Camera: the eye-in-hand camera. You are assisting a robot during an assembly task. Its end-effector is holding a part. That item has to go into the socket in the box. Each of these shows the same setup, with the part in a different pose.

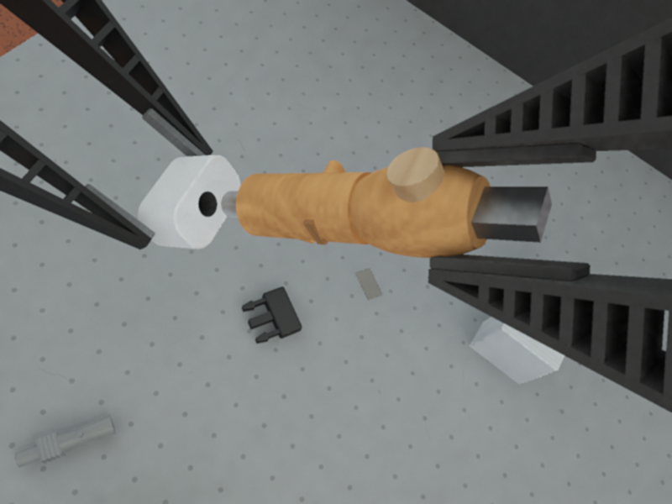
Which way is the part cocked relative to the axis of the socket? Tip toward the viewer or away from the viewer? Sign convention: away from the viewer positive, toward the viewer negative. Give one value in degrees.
3
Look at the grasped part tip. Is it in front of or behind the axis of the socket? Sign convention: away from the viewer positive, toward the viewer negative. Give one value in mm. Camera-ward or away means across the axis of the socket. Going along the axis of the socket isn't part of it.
-4
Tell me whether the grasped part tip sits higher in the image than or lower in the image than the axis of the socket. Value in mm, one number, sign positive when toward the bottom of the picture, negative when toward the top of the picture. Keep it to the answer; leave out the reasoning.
0

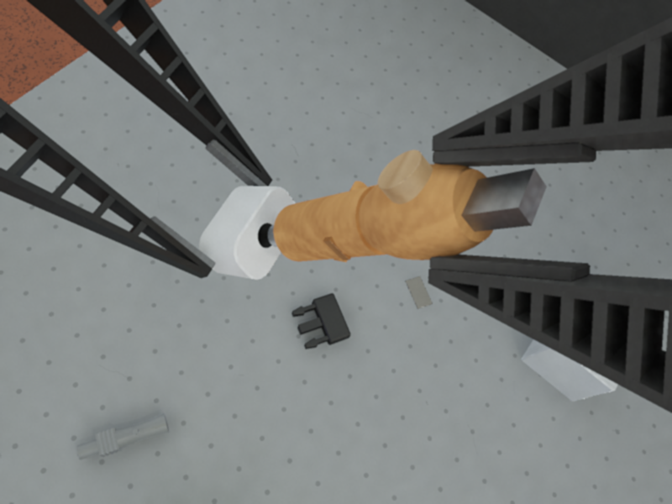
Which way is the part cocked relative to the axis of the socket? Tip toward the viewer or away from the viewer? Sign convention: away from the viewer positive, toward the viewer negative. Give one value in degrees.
13
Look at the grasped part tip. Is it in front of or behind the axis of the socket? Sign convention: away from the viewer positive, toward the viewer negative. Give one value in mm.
2
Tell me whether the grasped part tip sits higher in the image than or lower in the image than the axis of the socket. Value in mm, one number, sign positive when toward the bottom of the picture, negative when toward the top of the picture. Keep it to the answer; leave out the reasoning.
0

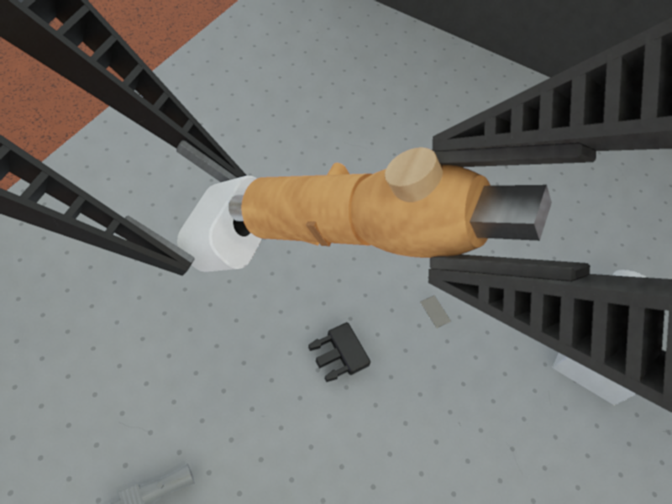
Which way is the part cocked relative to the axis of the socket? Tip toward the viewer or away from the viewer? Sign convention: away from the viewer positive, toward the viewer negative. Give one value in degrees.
-1
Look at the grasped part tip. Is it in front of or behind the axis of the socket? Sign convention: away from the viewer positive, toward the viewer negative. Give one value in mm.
-6
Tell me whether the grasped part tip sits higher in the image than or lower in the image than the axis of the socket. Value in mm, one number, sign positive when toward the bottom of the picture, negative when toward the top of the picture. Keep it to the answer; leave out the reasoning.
-5
